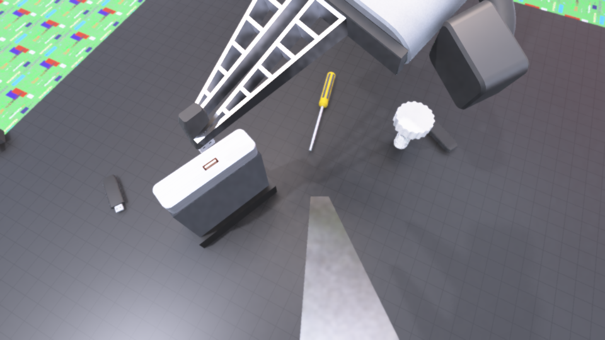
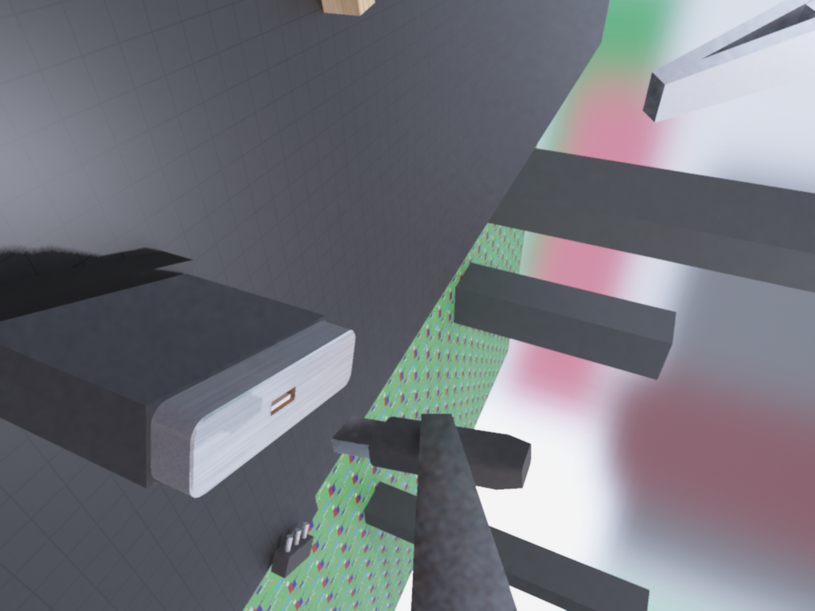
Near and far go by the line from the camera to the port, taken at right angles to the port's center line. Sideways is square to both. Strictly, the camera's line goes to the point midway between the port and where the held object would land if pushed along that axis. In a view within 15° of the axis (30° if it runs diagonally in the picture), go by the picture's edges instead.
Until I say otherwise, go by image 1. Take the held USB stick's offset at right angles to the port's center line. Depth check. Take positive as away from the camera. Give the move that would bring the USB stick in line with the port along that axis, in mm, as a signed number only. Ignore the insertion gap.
-0.9

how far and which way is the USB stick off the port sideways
4.1 mm right

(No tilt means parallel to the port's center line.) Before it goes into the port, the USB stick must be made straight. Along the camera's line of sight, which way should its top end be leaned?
Away from the camera

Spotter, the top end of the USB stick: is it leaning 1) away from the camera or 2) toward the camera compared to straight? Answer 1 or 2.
2

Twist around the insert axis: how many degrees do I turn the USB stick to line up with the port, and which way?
5.4°, clockwise
